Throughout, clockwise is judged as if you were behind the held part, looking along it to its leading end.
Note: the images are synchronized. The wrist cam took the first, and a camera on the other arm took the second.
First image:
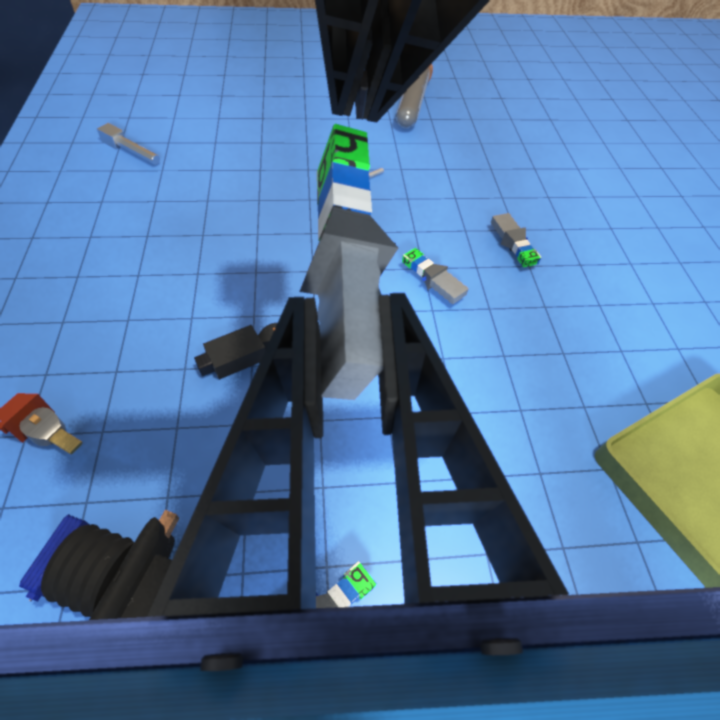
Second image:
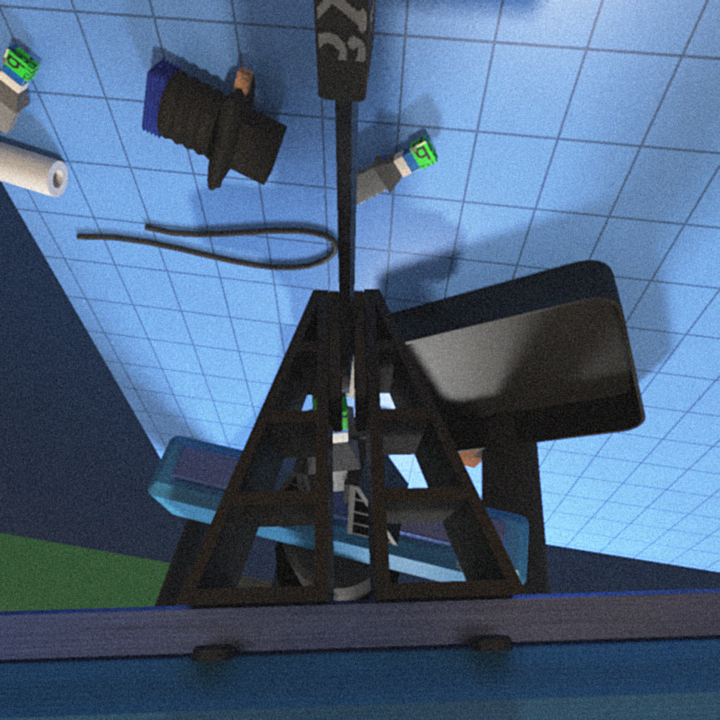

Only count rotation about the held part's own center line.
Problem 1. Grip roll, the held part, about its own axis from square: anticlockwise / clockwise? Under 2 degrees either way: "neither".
clockwise

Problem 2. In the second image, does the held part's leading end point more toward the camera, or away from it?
toward

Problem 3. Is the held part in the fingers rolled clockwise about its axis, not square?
yes
